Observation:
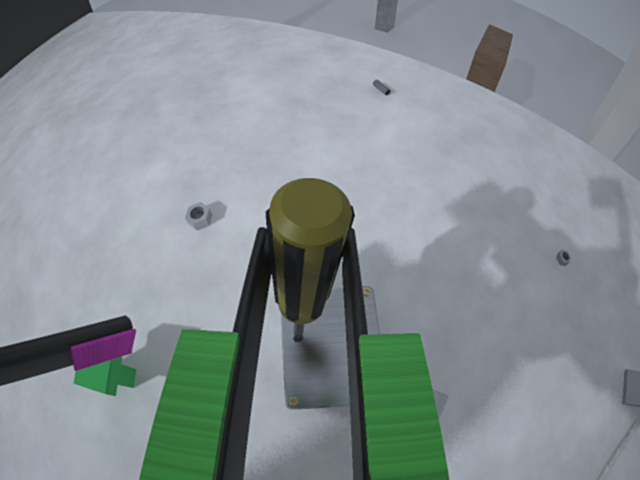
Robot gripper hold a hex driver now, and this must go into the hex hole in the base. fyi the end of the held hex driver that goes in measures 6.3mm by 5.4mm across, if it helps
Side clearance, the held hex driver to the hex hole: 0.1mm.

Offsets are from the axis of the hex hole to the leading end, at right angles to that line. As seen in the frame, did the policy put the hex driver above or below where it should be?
Above
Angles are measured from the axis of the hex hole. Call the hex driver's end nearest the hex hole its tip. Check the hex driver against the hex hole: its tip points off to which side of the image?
Left
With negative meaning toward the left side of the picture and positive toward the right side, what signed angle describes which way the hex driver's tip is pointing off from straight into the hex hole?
-5°
